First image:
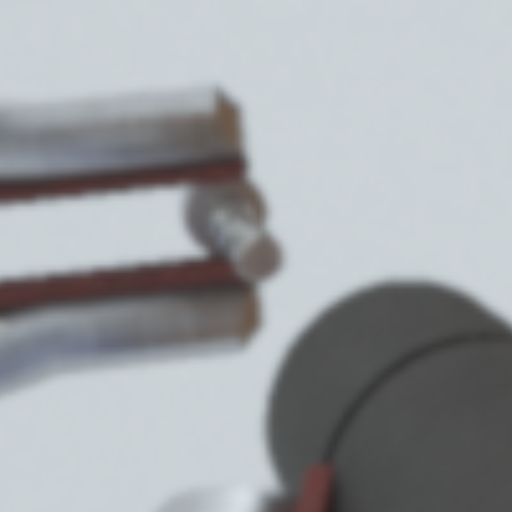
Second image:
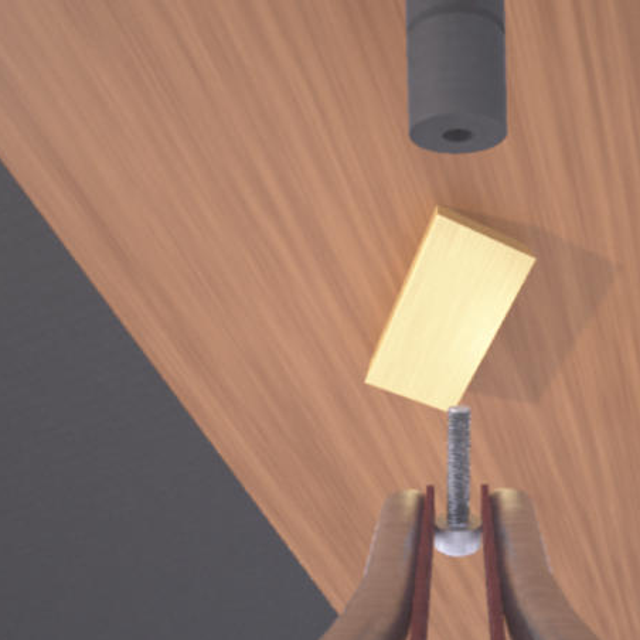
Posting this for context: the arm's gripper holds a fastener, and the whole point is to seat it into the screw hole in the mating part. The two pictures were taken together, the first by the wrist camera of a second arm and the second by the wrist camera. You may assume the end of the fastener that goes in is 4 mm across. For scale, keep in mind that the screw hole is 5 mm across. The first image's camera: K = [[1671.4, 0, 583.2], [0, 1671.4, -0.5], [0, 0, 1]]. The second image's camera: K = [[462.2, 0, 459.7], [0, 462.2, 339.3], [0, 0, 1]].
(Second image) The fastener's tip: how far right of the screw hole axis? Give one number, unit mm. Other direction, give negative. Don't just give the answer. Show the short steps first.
Leading end at (459, 407), screw hole at (458, 135)
Gap along the axis ≈ 42.9 mm
Pushed straight in, it lands at (453, 135)
Its miss has a component of 5.0 px left
Scale that way ≈ 6.37 px/mm
Offset = 5.0 / 6.37 = 0.8 mm
Answer: -0.8

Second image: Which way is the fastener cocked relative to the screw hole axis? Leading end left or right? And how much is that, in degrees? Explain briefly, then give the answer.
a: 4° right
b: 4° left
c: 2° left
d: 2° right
Leading end at (459, 407)
20 mm back along its center line: (458, 530)
If it were straight, that would be at (462, 531)
The difference has a component of 4.0 px left
At about 6.2 px/mm, that's 4.0 / 6.2 = 0.6 mm
Its rear end leans asin(0.6 / 20) = 2° that way, so its leading end points right
Answer: d
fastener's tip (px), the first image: (261, 259)
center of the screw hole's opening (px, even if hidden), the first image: (399, 412)
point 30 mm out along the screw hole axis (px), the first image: (296, 302)
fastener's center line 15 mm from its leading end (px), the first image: (232, 222)
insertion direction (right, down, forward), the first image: [0.36, 0.04, -0.93]
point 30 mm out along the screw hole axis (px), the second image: (462, 326)
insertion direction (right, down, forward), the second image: [-0.02, -1.00, -0.03]
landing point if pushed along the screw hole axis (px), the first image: (395, 400)

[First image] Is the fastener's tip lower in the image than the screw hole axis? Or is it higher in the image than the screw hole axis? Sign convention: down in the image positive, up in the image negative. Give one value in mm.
-0.8

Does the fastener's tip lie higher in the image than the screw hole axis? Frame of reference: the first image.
yes
